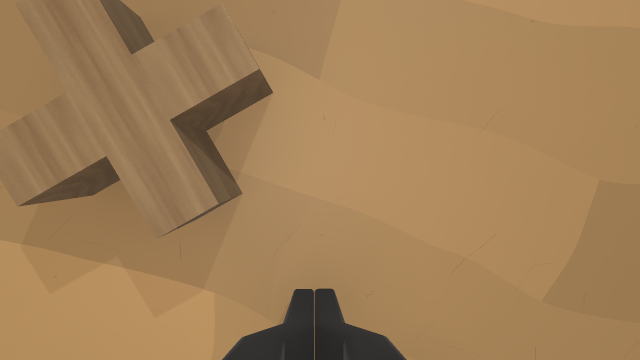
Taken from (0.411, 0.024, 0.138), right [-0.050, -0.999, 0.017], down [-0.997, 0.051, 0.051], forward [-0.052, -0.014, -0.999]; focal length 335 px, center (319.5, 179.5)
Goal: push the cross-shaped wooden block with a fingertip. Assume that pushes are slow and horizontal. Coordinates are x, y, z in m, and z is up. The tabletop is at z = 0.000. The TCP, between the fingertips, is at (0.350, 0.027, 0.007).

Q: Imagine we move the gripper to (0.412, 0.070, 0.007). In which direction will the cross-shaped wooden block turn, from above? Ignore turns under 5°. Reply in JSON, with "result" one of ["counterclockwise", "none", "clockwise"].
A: {"result": "none"}
